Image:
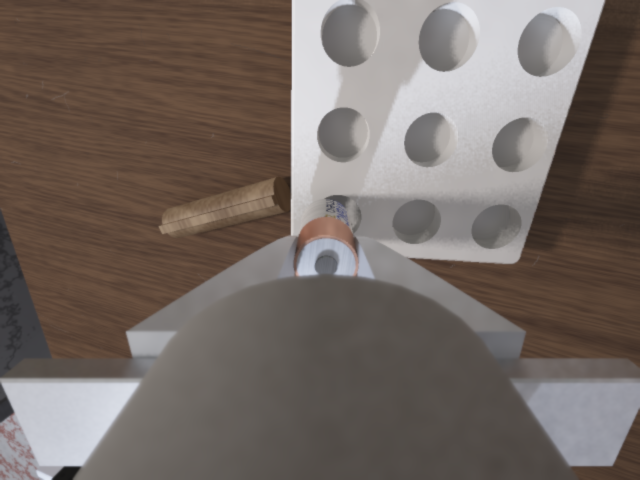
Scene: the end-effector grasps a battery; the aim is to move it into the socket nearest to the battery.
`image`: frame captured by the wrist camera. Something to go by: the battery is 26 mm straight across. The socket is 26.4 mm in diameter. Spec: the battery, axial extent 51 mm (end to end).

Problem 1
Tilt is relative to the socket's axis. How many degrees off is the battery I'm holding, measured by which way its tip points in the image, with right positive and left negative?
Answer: -2.6°
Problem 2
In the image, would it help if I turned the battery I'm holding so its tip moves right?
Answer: Yes
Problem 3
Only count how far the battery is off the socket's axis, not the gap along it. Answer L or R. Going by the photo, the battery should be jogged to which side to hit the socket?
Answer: R
